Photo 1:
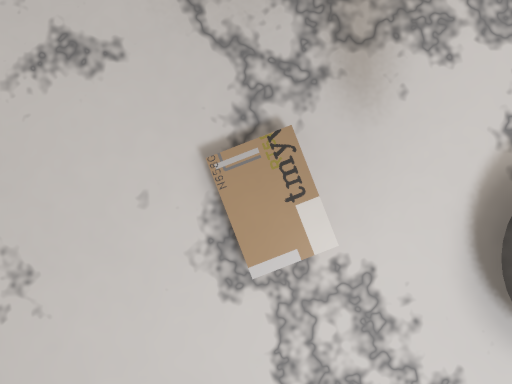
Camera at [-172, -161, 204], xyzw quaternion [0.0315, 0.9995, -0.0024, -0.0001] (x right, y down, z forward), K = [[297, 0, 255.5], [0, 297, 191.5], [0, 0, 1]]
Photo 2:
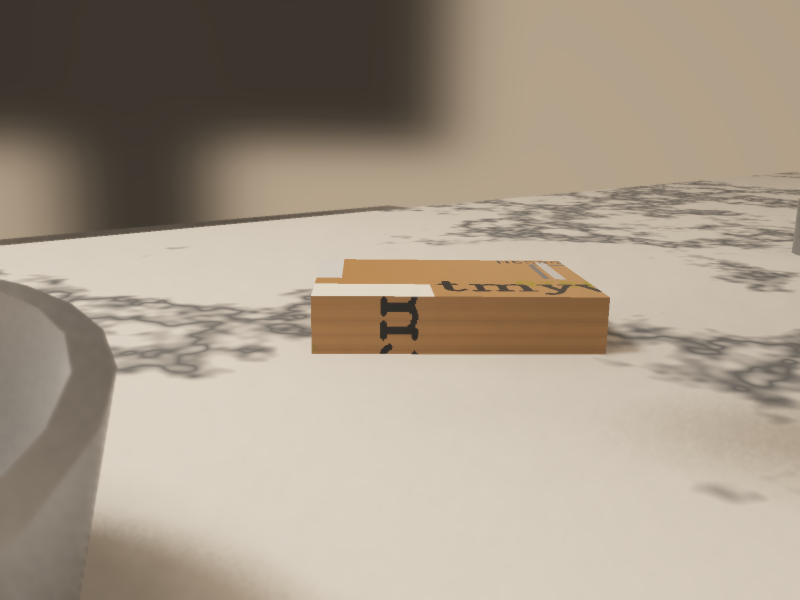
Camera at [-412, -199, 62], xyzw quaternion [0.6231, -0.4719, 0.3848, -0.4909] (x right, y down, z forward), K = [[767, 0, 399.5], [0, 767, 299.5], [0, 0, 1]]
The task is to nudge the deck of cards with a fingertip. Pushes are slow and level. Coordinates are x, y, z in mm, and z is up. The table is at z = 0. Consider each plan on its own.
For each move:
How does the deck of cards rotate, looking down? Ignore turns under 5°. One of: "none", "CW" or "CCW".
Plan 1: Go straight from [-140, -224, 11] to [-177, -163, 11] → none
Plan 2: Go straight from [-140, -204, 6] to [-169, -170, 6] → none
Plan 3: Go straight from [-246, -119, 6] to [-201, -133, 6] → CW
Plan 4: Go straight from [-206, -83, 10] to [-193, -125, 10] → none
